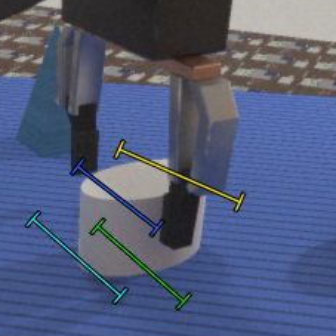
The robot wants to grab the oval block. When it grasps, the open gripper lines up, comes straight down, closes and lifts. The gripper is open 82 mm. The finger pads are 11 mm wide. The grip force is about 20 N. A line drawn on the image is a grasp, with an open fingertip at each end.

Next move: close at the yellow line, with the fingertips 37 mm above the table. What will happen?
It's held firmly, and lifts cleanly.
